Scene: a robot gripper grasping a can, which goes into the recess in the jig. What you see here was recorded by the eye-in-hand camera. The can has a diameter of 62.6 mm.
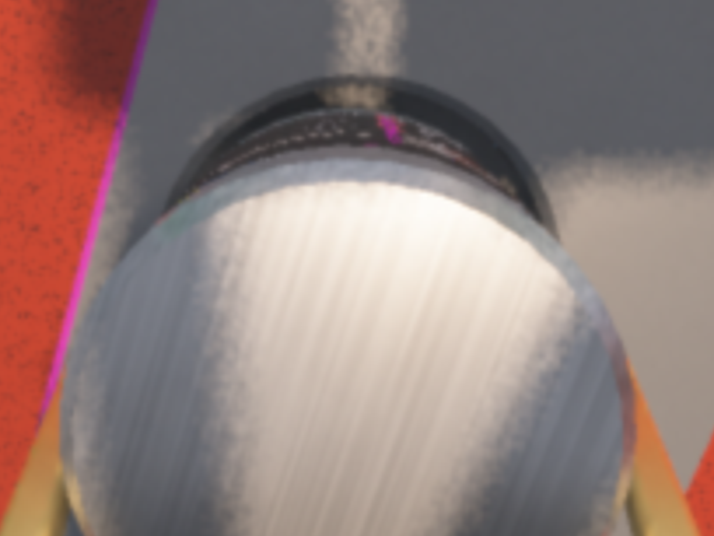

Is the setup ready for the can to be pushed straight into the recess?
Yes. It's lined up and straight, so push it straight in.
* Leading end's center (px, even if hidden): (348, 290)
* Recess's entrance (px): (357, 283)
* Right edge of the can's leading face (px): (518, 287)
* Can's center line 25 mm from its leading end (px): (348, 337)
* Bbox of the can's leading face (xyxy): [179, 120, 517, 446]
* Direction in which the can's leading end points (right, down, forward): [0.00, -0.25, 0.97]
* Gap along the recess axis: 0.004 m
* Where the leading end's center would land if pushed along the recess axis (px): (348, 283)
